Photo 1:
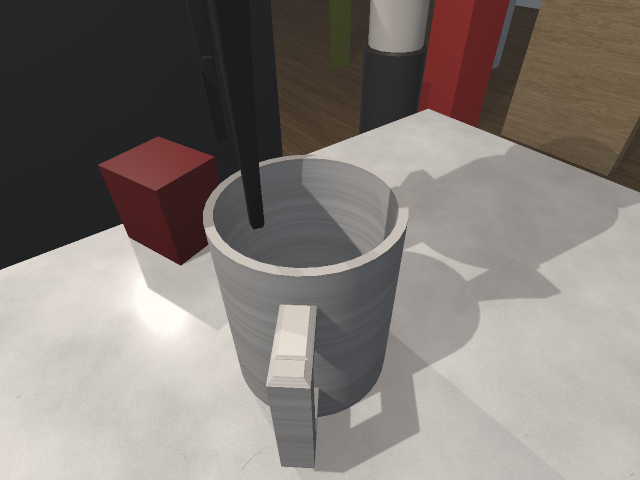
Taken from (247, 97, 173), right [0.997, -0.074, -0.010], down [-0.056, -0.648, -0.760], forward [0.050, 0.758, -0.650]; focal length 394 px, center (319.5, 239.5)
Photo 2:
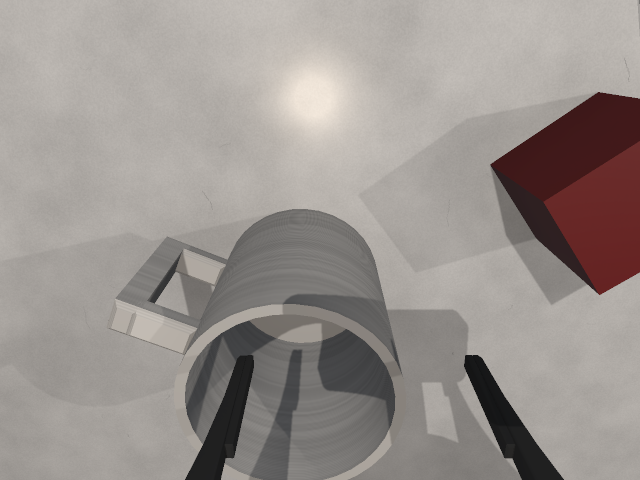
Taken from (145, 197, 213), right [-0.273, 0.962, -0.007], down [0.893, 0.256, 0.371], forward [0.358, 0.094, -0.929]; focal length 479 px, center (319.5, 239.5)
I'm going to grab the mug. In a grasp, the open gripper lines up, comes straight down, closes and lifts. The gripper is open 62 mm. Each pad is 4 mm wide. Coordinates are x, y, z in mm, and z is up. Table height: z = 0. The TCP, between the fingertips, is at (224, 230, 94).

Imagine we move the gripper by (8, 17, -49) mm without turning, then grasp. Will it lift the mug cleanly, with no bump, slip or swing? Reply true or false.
true

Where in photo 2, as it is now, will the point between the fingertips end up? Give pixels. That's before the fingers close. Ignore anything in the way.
(384, 312)

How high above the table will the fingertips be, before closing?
45 mm

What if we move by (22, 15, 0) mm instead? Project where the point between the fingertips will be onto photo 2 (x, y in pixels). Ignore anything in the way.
(382, 427)

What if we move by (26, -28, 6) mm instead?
(243, 419)
